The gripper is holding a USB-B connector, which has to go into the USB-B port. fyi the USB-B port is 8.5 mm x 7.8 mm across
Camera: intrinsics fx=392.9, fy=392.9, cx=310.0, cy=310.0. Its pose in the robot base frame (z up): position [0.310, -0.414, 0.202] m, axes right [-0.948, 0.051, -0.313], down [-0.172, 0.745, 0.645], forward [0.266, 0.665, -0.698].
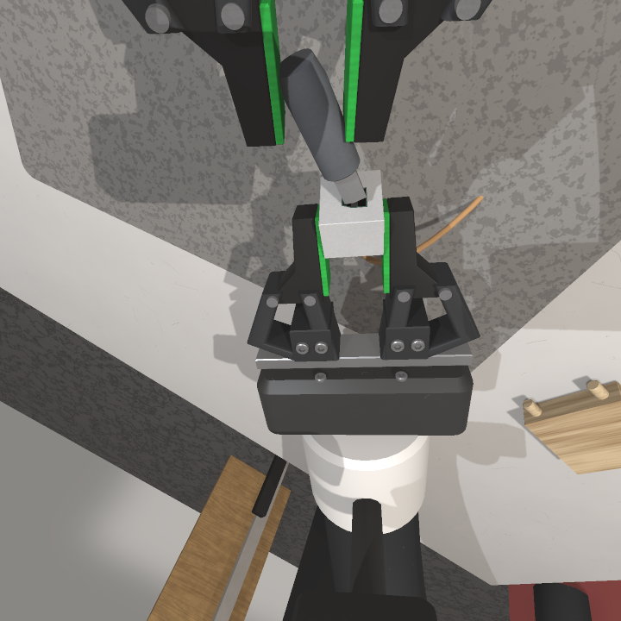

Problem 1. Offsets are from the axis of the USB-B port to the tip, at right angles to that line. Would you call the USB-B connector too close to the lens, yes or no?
Yes
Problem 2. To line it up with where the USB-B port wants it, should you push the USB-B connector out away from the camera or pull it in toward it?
Push out
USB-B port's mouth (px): (354, 197)
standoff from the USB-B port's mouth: 0.003 m
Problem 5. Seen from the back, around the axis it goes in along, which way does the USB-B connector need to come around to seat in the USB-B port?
Clockwise
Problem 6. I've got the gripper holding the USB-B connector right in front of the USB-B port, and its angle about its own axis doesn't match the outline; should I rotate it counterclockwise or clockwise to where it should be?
Rotate it 11.3° clockwise.
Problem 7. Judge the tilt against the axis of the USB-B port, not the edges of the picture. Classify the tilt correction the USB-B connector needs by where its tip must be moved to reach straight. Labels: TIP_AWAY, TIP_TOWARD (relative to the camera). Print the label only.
TIP_AWAY
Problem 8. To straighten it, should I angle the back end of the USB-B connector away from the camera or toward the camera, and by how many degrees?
Toward the camera, 1.6 degrees
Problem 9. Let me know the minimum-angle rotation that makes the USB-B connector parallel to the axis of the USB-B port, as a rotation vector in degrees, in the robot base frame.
[3, -5, -15]
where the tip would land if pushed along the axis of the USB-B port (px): (354, 200)
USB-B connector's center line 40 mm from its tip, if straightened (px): (345, 69)
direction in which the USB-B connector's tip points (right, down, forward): [0.41, 0.50, 0.76]
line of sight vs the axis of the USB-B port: 46.9°
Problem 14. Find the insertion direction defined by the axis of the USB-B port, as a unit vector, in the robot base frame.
[0.00, 0.95, -0.30]
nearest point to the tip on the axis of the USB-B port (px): (353, 192)
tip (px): (353, 194)
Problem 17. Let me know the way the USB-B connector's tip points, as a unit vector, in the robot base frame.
[-0.27, 0.90, -0.34]
